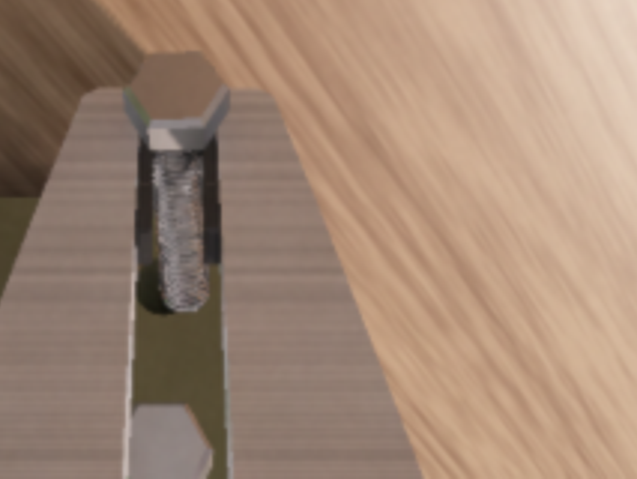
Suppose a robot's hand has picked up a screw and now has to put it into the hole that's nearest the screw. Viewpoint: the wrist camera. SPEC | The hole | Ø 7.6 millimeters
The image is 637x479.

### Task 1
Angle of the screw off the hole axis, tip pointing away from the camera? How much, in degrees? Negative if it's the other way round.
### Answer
-1
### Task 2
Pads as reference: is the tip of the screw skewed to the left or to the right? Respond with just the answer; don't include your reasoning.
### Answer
right
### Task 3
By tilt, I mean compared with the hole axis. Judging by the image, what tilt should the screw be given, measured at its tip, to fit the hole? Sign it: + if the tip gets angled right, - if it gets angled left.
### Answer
-2°
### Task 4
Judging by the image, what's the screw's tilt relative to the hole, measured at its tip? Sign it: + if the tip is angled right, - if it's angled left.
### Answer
2°
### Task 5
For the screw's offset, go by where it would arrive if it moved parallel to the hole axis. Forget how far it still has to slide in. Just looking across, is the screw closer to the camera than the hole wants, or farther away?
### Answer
closer
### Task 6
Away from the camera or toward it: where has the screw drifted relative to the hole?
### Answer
Toward it
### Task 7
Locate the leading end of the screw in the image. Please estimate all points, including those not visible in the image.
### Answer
[185, 289]
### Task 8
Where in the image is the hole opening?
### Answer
[163, 285]
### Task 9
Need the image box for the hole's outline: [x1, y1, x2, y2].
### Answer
[133, 257, 193, 315]
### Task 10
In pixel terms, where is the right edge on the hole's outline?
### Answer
[193, 285]
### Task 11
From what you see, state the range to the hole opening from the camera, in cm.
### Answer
16.8 cm
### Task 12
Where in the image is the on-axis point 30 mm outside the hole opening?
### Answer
[161, 143]
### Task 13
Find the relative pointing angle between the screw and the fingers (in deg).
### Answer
76
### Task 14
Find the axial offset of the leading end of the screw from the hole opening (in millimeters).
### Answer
8.1
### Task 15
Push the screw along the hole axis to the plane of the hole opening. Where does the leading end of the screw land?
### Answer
[185, 323]
